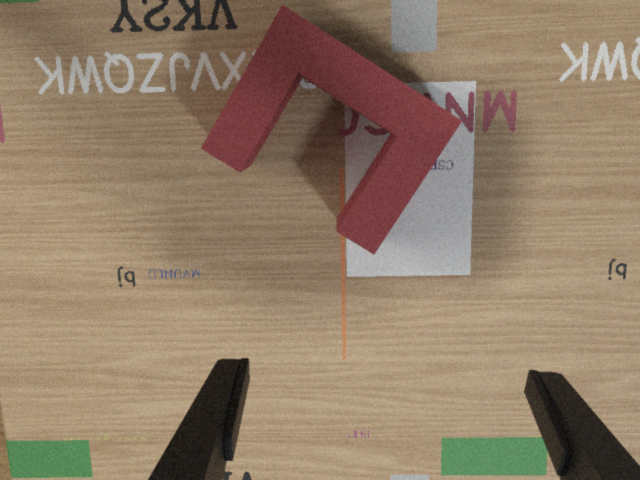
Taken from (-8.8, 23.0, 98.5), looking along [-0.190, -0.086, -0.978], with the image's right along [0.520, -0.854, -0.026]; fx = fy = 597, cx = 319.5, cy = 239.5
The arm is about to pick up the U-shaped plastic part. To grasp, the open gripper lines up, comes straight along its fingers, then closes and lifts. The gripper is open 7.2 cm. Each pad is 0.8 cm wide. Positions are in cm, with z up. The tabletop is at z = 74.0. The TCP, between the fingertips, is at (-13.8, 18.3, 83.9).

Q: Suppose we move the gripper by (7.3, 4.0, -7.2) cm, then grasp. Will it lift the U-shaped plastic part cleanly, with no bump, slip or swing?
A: No
